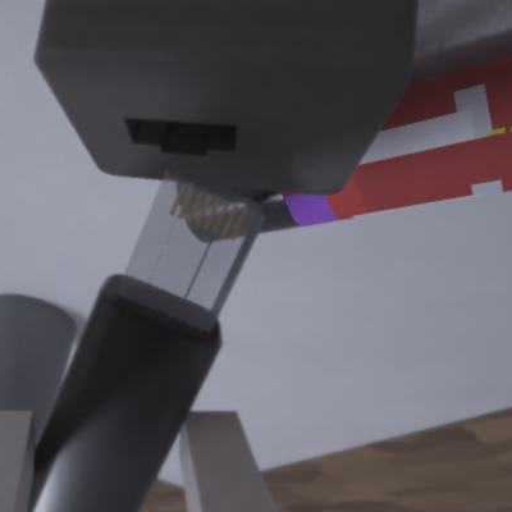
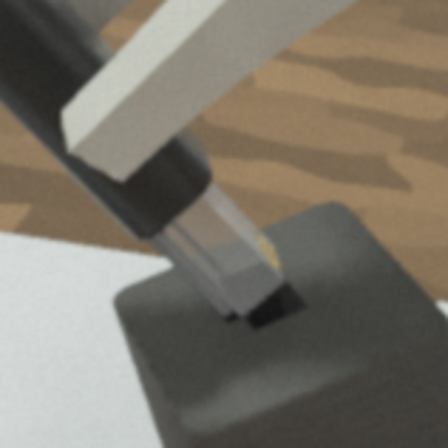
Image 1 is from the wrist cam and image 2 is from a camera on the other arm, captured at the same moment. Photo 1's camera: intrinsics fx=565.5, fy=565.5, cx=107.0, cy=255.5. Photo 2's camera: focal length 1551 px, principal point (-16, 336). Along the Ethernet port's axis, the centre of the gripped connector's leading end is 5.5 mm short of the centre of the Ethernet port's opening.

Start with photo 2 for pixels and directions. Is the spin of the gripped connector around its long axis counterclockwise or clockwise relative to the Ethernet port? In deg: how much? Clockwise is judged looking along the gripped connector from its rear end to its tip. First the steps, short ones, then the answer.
Across its tip, its midline runs from (230, 304) to (287, 257)
Matched to the Ethernet port, that would run from (231, 306) to (285, 255)
So it's rolled about 10° clockwise
Final answer: 10° clockwise
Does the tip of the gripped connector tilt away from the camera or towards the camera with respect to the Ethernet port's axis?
towards
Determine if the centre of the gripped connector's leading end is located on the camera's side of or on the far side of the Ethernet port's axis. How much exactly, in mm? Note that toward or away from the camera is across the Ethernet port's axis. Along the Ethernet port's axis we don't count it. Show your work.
Photo 2: tip at (258, 281), Ethernet port at (262, 293)
Photo 1: tip at (215, 188), Ethernet port at (181, 135)
Let g be the gap along the axis, d the offset away from photo 2's camera, and s the offset to the right in photo 2
s ≈ 0.0 mm
In photo 2 it looks 1.5 mm out along the axis: 0.8 g + 0.61 d = 1.5
In photo 1 it looks 4.7 mm across the axis (right is positive): -1.0 d + 0.1 s = 4.7
Solving: g = 5.5 mm, d = -4.7 mm
Final answer: 4.7 mm to the camera's side
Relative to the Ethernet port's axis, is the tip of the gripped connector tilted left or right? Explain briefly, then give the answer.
Tip at (258, 281)
30 mm back along its center line: (87, 105)
If it were straight, that would be at (200, 67)
The difference has a component of 121.8 px left
At about 9.05 px/mm, that's 121.8 / 9.05 = 13.5 mm
Its rear end leans asin(13.5 / 30) = 27° that way, so its tip points right
Final answer: right
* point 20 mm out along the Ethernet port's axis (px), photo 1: (154, 310)
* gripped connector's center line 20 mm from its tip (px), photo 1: (148, 340)
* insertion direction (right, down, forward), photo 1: [0.16, -0.97, 0.17]
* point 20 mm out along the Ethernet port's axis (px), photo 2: (226, 162)
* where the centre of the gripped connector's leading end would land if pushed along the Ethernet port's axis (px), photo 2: (268, 316)
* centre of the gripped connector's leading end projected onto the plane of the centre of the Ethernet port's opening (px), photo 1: (221, 142)
